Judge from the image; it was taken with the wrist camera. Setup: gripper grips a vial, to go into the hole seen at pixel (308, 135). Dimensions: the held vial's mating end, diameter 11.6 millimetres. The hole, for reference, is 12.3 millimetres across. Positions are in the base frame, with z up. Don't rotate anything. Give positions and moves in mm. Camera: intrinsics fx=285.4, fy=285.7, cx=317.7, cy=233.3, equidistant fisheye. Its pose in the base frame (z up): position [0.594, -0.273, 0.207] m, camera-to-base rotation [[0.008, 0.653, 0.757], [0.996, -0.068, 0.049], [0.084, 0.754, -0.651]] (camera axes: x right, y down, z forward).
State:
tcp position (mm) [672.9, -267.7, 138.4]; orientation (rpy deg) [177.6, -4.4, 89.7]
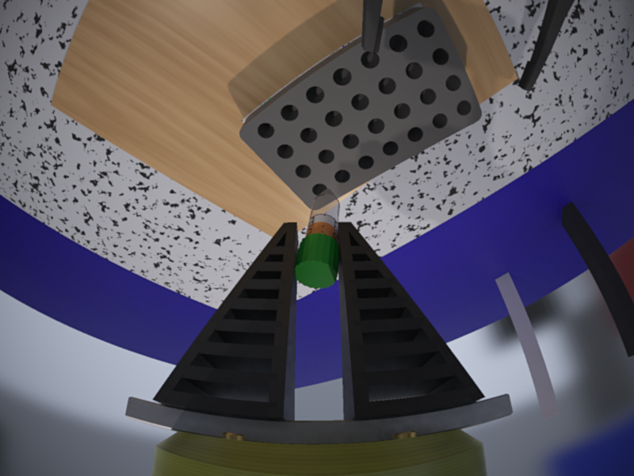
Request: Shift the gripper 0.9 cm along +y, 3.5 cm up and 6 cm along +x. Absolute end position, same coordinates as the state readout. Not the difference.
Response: [732.9, -258.7, 173.4]
